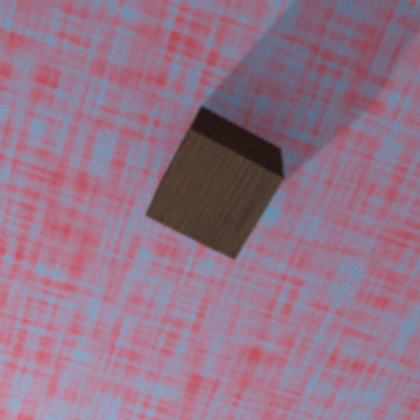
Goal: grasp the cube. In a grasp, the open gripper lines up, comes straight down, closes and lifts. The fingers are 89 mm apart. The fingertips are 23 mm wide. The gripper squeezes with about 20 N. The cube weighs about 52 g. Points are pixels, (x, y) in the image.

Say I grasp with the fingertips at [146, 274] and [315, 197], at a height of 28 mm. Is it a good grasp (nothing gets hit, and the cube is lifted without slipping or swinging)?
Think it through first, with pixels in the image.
Way in: clear.
The fingers overlap it by 16 mm from their tips.
They meet a corner or a slope.
That's too steep for friction to hold.
Answer: No
